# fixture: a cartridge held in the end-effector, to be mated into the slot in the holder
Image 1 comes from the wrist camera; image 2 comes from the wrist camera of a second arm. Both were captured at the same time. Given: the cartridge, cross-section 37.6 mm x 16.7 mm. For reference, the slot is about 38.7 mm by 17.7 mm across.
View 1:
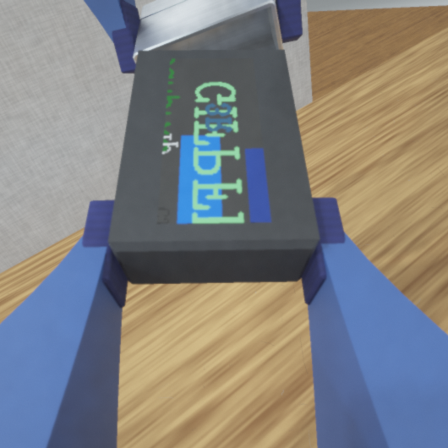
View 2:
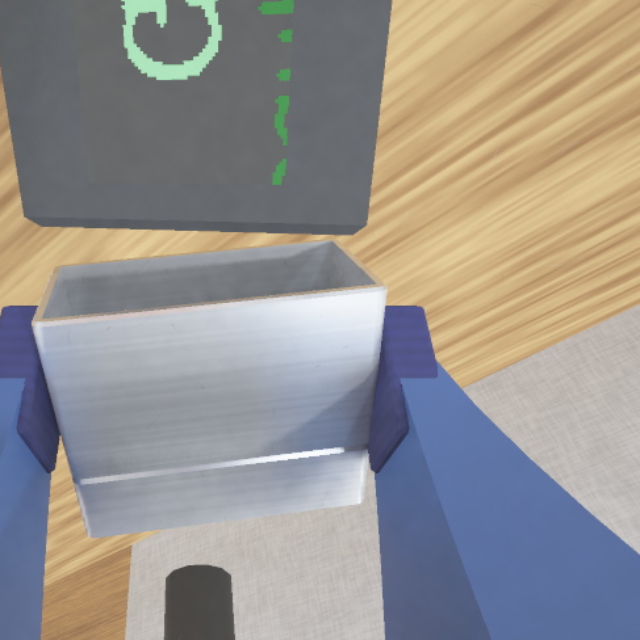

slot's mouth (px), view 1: [211, 64]
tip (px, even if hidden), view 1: [212, 76]
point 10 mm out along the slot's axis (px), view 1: [213, 83]
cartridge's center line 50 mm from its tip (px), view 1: [214, 226]
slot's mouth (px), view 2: [204, 274]
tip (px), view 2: [202, 220]
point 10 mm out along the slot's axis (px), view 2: [198, 193]
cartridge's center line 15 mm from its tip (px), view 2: [200, 77]
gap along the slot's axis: 7 mm
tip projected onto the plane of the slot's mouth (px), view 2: [206, 275]
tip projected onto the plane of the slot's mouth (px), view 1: [211, 64]
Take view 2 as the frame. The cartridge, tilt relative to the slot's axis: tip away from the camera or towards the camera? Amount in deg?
towards, 5.7 deg
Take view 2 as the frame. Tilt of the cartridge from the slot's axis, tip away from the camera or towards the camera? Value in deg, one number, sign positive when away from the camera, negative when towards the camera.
-5.7
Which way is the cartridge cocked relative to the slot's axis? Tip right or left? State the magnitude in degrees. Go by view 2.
left, 3.3 deg
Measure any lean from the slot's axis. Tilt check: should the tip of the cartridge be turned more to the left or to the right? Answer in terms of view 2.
right
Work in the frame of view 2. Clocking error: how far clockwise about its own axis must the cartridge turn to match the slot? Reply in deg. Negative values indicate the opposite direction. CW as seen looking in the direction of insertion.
-18.3
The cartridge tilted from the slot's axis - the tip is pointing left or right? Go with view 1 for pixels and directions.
right
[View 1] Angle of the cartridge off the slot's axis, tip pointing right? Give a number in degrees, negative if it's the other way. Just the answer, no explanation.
2.2
